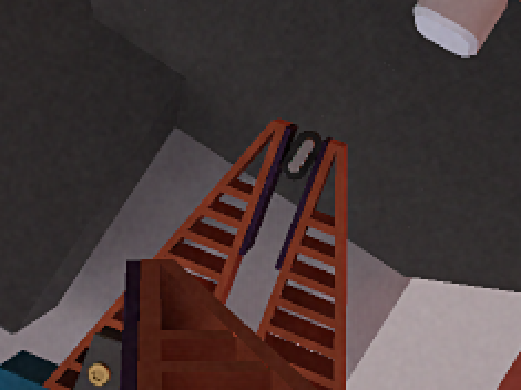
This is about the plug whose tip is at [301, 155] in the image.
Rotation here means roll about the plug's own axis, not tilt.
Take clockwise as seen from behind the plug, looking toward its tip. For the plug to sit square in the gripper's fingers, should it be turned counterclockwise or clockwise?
Clockwise

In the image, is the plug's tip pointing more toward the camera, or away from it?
Toward

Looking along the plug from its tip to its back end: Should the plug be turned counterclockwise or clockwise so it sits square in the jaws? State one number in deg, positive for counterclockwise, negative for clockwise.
12
